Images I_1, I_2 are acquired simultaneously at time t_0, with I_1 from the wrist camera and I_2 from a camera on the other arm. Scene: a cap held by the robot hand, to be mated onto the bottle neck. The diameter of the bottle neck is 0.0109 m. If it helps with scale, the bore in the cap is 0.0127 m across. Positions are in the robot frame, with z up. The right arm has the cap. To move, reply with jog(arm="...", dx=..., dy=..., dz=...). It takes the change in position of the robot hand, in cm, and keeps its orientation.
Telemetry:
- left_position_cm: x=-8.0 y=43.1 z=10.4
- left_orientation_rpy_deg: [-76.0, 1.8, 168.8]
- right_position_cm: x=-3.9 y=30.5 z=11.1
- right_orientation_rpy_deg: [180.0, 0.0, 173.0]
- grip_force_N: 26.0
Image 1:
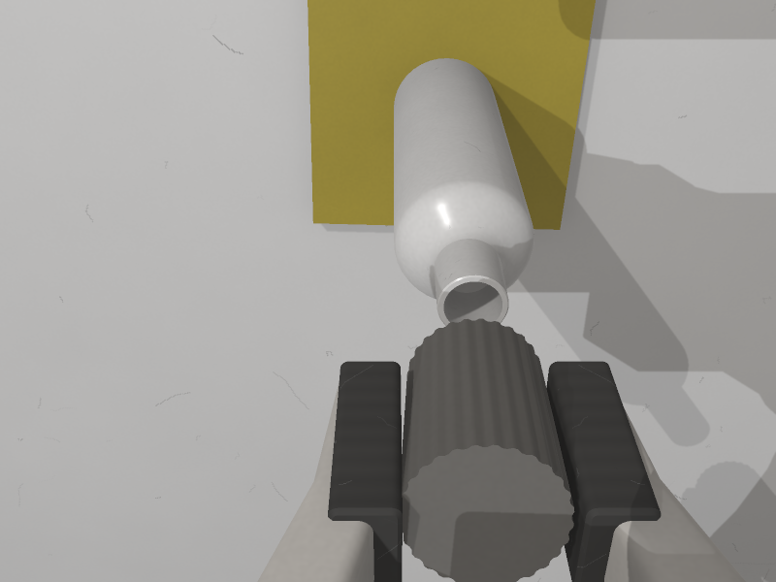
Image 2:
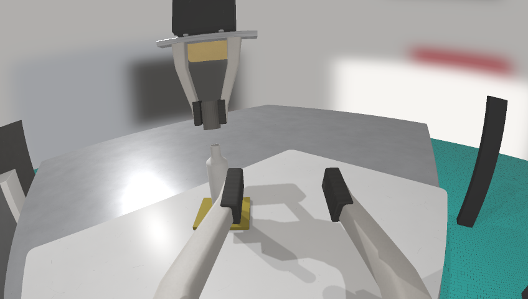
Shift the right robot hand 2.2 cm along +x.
jog(arm="right", dx=2.2, dy=0.0, dz=0.0)
